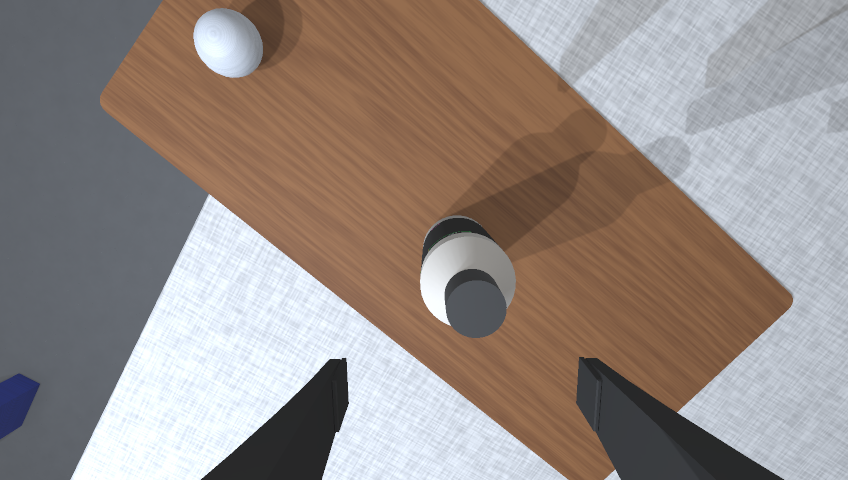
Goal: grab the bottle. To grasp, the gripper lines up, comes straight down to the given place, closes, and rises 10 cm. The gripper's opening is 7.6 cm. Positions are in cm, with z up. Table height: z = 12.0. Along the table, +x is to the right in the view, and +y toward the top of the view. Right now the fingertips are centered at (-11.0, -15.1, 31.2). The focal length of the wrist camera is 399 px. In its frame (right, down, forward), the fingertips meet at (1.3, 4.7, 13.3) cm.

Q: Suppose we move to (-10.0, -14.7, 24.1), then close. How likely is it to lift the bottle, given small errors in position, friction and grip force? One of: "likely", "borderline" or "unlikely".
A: likely

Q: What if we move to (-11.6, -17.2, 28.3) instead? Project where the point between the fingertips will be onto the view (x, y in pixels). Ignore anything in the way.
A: (441, 389)

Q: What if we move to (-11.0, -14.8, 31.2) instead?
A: (464, 372)

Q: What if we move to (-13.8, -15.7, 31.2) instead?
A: (378, 396)

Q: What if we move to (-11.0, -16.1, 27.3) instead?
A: (454, 354)

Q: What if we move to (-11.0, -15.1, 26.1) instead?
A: (453, 321)

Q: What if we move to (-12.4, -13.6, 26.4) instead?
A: (423, 292)

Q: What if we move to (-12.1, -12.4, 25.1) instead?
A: (429, 260)

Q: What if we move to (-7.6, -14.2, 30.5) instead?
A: (560, 347)
